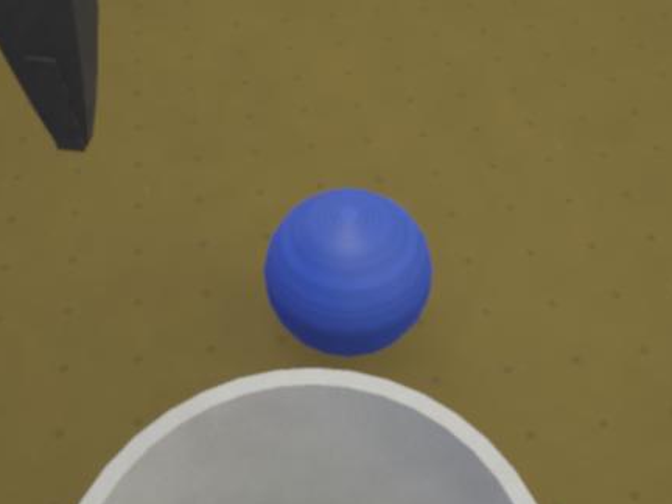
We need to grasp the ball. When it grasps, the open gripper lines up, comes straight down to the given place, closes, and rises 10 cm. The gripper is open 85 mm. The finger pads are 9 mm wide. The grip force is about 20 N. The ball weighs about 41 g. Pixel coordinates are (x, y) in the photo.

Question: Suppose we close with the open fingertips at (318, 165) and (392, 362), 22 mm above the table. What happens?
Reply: It's held firmly, and lifts cleanly.
